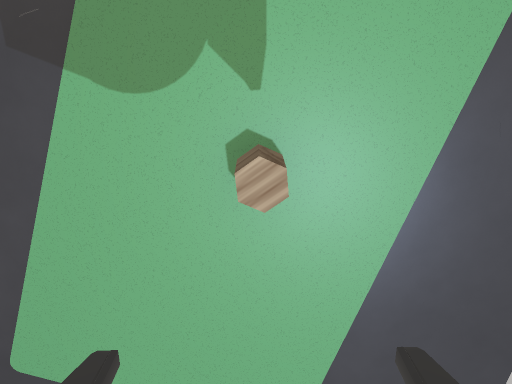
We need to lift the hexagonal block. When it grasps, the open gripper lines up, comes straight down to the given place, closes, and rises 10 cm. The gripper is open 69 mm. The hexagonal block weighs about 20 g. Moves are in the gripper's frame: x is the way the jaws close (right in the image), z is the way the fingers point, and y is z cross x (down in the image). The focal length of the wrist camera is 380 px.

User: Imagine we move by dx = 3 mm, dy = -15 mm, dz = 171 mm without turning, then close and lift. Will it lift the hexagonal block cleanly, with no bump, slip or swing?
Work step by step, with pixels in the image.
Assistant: Open fingertips: (208, 150) and (311, 149)
Their height above the table: 12 mm
Way in: clear.
The fingers overlap it by 25 mm from their tips.
They meet a corner or a slope.
That's too steep for friction to hold.
Answer: No
